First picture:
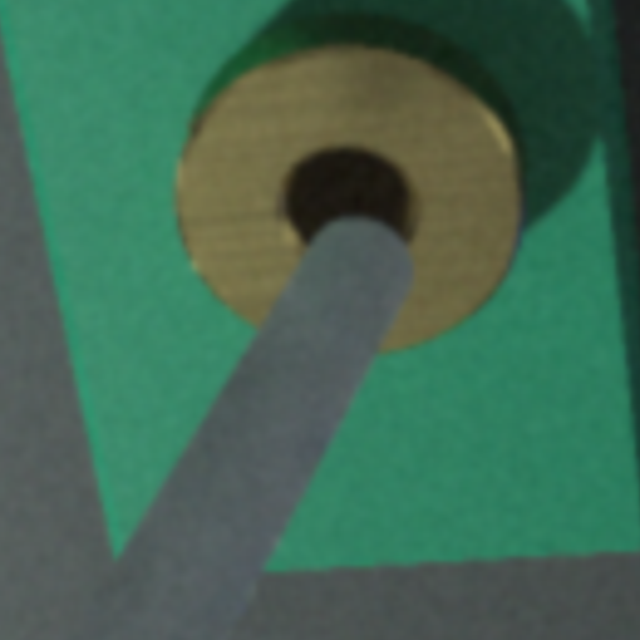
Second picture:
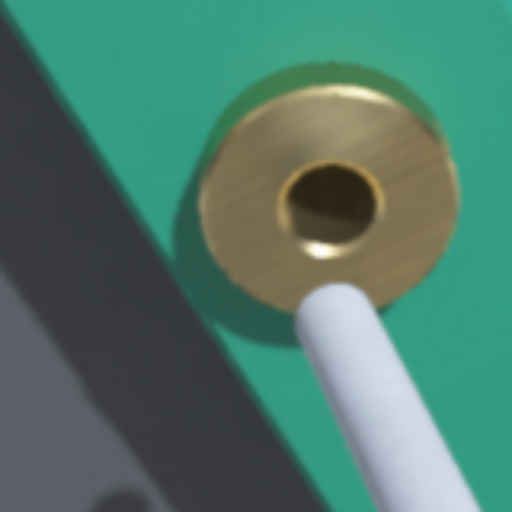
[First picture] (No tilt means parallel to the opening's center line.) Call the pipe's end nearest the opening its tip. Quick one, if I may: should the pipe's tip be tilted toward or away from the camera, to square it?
Toward
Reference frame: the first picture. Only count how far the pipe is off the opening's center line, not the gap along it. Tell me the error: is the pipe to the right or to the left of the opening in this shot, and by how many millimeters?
To the right, 1 millimeter
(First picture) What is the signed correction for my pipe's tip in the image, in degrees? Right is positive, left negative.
-10°
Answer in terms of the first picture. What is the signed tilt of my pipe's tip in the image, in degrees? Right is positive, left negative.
10°
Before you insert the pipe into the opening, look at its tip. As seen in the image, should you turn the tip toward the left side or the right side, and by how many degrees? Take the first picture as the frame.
The left side, 10 degrees
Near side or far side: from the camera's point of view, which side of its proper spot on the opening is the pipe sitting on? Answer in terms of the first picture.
Near side
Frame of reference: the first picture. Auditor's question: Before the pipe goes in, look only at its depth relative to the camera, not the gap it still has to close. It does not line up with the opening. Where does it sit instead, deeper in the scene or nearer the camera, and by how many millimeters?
Nearer the camera, 3 mm
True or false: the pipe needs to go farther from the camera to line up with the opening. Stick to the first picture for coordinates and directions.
True
